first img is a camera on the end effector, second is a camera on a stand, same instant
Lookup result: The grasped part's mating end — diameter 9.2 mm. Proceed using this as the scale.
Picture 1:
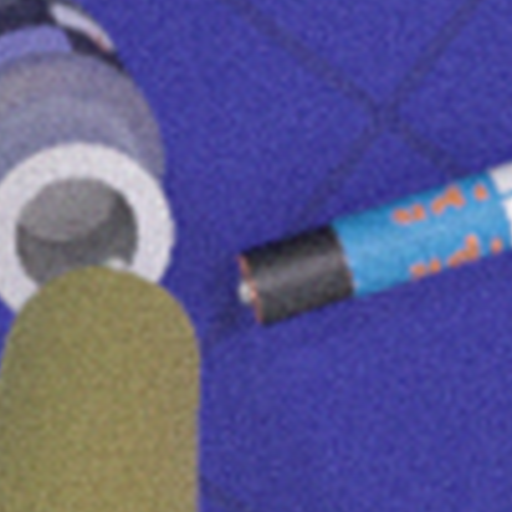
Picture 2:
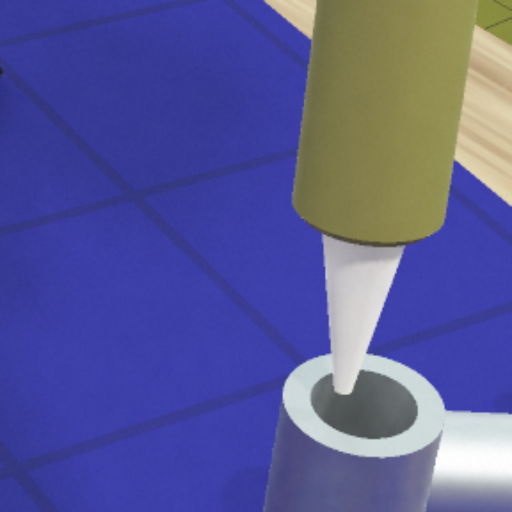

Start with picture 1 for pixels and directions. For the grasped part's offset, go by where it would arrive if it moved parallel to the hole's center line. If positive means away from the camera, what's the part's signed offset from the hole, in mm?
+3 mm
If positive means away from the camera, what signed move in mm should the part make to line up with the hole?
-3 mm
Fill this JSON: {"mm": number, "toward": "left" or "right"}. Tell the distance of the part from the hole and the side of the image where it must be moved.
{"mm": 2, "toward": "left"}
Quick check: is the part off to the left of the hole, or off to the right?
It's off to the right.
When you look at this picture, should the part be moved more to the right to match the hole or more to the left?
left
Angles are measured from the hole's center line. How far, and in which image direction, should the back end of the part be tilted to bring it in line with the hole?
9° to the right
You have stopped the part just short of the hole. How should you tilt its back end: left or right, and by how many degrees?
Right, 9°
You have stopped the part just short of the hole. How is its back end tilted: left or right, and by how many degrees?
Left, 9°
